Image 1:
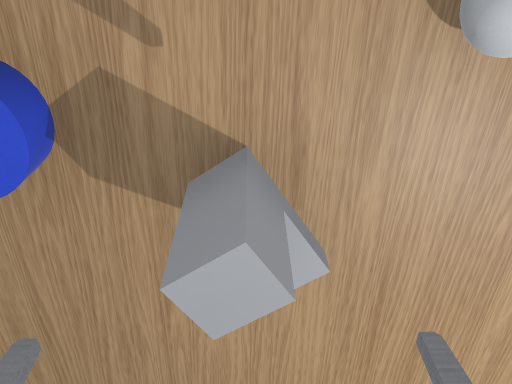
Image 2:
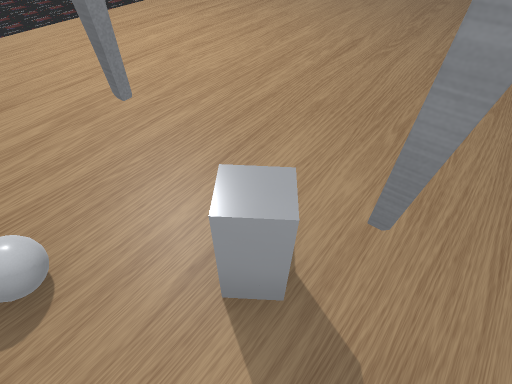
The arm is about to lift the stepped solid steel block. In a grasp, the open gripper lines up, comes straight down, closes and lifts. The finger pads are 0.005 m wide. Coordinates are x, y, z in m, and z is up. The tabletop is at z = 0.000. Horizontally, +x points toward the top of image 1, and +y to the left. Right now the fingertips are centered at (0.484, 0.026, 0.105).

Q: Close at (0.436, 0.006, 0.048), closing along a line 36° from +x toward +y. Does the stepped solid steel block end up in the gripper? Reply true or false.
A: false
